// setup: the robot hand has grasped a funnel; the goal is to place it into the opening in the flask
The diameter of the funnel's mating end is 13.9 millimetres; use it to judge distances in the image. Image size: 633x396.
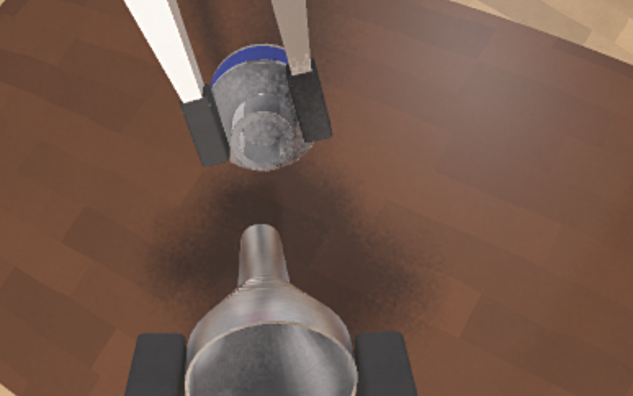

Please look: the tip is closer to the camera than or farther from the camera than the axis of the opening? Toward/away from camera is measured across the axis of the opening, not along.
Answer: farther
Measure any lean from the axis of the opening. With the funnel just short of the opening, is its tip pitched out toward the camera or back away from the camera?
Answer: Out toward the camera
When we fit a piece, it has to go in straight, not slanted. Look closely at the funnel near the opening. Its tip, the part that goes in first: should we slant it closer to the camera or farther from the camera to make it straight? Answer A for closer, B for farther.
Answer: B
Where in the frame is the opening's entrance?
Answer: (262, 141)
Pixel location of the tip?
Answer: (260, 240)
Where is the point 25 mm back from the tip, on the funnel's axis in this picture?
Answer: (264, 295)
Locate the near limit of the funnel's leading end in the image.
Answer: (260, 224)
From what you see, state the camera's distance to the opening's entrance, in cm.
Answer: 27.8 cm
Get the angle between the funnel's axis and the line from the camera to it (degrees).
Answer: 34
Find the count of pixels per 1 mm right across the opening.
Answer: 2.8
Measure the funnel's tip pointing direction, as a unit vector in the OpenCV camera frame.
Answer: [-0.07, -0.61, 0.79]
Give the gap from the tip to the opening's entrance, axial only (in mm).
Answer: 69.6
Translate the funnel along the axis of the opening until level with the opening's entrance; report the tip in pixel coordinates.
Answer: (262, 148)
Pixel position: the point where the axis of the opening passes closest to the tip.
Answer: (261, 232)
